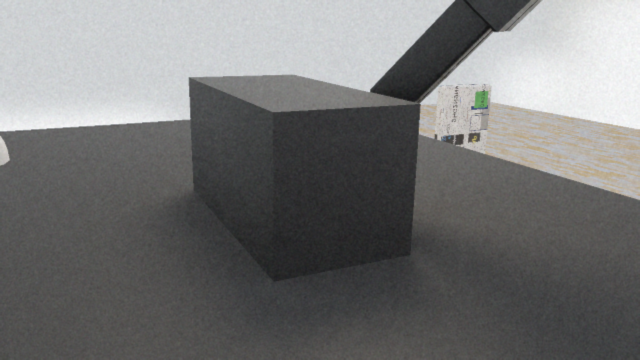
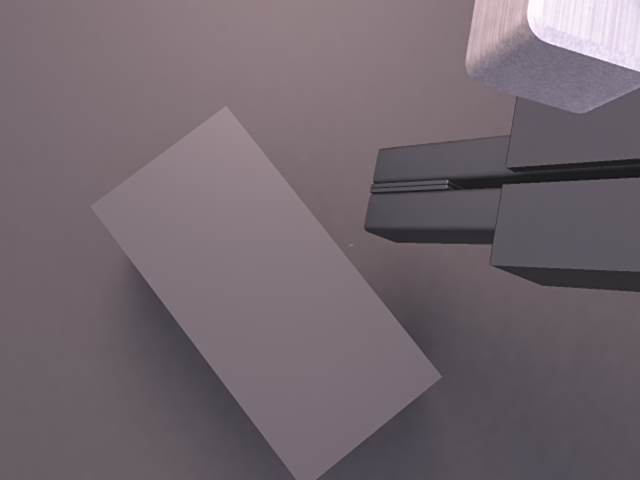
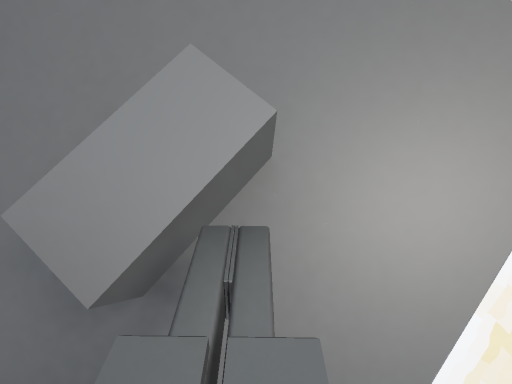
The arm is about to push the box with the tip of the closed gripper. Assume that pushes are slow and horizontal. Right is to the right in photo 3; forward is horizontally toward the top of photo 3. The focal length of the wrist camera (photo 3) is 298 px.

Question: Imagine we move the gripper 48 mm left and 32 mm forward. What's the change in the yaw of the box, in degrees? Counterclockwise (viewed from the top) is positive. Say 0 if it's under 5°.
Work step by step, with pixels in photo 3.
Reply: The push goes from [235, 242] to [136, 175].
In photo 3, it goes mostly left.
The center of mass is at [164, 180]. Projected to the push's height, it's at [151, 166].
The push's line passes below the center of mass.
Pushing left, below the center of mass, turns it clockwise.
Answer: -31
